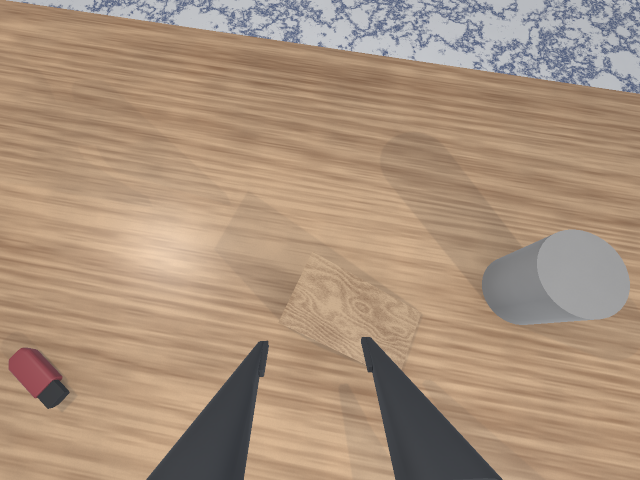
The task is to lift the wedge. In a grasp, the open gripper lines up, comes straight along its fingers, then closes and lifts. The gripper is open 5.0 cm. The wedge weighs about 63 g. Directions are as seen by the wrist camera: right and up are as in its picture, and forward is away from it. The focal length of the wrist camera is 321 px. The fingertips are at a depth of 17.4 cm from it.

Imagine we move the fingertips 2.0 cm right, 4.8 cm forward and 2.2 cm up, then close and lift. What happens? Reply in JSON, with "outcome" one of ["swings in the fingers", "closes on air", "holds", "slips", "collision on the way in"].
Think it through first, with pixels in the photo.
Open fingertips: [308, 289] and [380, 287]
Their height above the table: 3.2 cm
Way in: a finger hits the wedge at [302, 297].
Answer: {"outcome": "collision on the way in"}

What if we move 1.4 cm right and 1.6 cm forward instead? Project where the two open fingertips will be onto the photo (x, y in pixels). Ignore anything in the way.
[296, 334] and [380, 331]

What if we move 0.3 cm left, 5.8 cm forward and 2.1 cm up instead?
[277, 288] and [346, 286]
